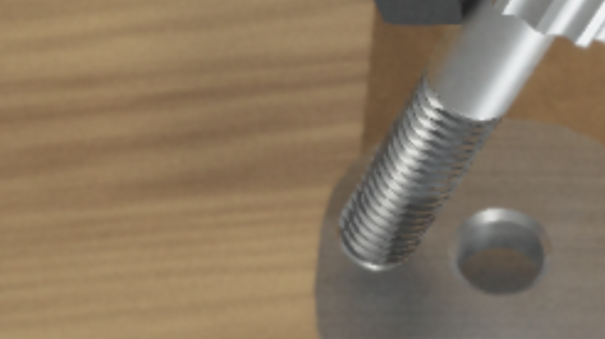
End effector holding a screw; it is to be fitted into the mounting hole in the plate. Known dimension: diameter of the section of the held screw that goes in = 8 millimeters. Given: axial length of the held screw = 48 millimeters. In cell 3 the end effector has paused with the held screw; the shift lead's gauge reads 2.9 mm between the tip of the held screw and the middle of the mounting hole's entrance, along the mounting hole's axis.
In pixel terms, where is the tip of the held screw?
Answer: (374, 237)

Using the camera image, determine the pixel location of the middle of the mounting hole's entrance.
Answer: (500, 251)

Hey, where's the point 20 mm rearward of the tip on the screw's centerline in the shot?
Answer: (450, 113)

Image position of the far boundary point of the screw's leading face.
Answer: (375, 205)

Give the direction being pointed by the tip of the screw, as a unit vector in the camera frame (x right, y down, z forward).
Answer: [-0.47, 0.60, 0.65]

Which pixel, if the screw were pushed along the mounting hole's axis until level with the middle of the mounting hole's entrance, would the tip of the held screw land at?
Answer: (375, 254)

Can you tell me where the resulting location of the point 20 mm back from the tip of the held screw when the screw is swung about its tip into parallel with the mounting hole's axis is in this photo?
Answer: (364, 103)

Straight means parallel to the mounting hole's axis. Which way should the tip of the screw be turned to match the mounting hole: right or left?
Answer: Right

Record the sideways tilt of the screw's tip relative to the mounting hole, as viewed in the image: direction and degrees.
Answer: Left, 21°
